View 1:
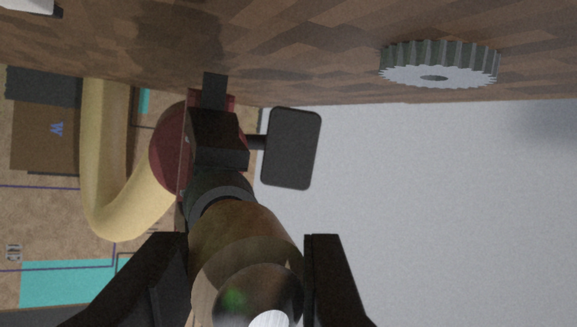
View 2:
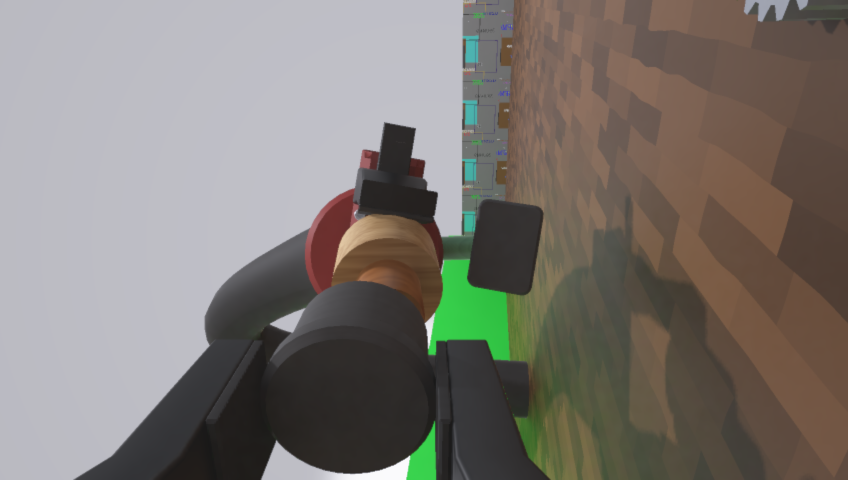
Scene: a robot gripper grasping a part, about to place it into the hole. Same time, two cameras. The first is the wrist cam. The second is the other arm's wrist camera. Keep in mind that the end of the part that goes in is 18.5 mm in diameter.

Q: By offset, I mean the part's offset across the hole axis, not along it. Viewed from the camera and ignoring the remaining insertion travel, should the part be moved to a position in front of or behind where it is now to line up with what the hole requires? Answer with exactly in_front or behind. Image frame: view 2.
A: in_front
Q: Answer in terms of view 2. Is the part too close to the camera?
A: No.
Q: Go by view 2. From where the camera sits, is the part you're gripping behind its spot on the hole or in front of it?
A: Behind
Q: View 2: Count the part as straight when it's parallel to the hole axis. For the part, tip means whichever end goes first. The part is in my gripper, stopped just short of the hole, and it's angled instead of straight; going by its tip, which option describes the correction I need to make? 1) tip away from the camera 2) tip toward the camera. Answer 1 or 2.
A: 2
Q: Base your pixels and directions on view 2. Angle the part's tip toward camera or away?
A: toward
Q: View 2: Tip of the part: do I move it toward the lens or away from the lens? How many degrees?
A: Toward the lens, 2°
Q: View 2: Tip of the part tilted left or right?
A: Right
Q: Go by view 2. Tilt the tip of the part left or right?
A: Left
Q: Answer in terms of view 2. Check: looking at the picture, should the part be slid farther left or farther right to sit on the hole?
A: Farther left
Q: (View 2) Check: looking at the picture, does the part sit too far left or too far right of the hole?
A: Too far right
